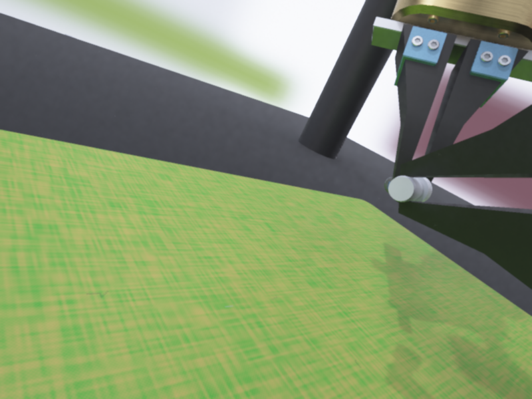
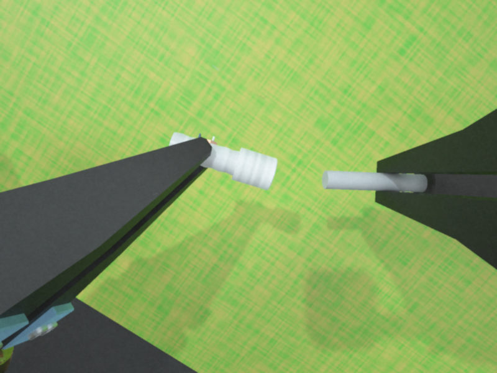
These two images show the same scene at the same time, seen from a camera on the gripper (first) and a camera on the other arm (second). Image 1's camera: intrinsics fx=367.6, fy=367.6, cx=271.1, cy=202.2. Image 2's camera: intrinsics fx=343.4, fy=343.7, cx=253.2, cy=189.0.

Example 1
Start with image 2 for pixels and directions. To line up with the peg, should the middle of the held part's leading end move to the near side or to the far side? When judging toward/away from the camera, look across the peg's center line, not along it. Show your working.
Leading end at [272, 174], peg at [325, 179]
Gap along the axis ≈ 20.2 mm
Pushed straight on, it lands at [328, 176]
Its miss has a component of 3.2 px to the near side
Scale that way ≈ 0.93 px/mm
Offset = 3.2 / 0.93 = 3.4 mm
=> far side
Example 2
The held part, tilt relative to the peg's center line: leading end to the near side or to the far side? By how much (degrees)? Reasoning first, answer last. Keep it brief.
If it were straight, the held part would be seen about 80° from end-on
It's seen about 82° from end-on
Its rear end leans 82 - 80 = 2° to the far side, so its leading end points to the near side
=> 2 degrees to the near side
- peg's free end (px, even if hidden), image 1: [411, 195]
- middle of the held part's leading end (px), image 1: [417, 189]
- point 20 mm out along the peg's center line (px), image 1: [416, 198]
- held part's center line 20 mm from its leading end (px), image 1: [409, 189]
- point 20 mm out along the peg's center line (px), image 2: [271, 177]
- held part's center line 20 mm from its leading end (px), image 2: [216, 157]
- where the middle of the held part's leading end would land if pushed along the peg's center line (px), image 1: [411, 187]
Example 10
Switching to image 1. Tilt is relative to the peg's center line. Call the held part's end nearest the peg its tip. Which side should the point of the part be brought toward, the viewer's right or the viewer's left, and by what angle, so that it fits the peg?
The viewer's left, 15°
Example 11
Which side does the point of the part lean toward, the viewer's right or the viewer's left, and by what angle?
The viewer's right, 15°
